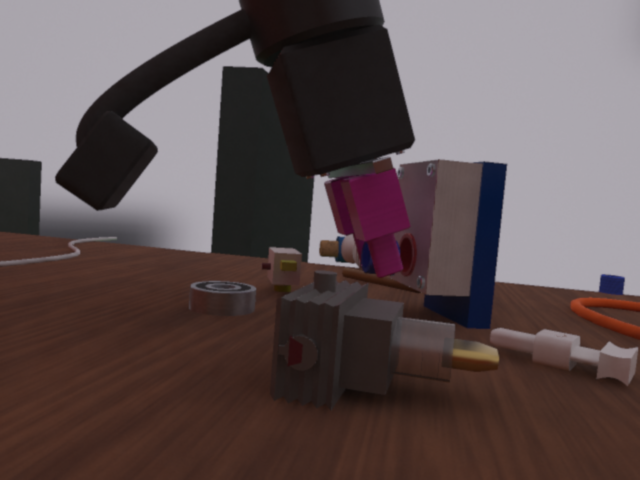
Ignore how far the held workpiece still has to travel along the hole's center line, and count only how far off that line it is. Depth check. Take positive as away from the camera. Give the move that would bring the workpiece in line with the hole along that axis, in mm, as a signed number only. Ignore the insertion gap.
+7

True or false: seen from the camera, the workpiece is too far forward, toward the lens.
True

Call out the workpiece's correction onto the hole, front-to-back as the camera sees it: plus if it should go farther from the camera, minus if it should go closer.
+7 mm

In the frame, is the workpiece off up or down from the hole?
down

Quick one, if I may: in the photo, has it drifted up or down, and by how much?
Down, 2 mm

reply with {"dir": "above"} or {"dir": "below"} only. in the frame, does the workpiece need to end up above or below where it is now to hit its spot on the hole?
{"dir": "above"}
